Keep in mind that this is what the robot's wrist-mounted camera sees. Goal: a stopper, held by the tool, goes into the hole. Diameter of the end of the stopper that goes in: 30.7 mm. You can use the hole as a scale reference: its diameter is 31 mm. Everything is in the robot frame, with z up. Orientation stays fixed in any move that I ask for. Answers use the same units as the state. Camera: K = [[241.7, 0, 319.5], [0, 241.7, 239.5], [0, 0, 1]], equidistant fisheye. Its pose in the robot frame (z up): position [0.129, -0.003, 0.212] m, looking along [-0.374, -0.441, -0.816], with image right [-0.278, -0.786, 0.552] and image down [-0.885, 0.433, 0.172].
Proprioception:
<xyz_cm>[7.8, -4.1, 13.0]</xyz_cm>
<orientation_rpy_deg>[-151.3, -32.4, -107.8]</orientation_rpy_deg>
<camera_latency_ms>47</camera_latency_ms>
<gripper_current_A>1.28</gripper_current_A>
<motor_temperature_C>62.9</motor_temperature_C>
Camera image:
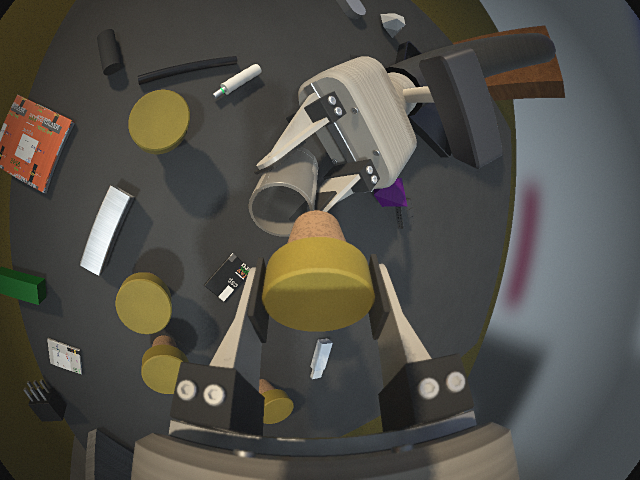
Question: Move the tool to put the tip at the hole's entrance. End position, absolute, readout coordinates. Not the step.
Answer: [9.1, -3.1, 11.7]
